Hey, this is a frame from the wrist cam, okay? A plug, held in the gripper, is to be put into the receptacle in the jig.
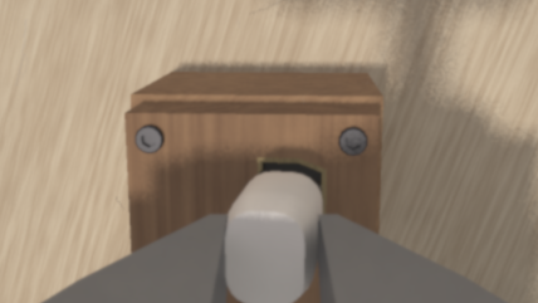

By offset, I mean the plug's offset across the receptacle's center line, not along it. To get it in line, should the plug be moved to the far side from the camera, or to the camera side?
To the camera side, 0.7 mm.
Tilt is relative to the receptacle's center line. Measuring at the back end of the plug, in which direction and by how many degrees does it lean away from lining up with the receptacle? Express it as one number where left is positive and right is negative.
+6°
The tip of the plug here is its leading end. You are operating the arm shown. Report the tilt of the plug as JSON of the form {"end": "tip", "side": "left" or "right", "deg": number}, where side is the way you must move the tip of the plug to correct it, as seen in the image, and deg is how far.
{"end": "tip", "side": "left", "deg": 6}
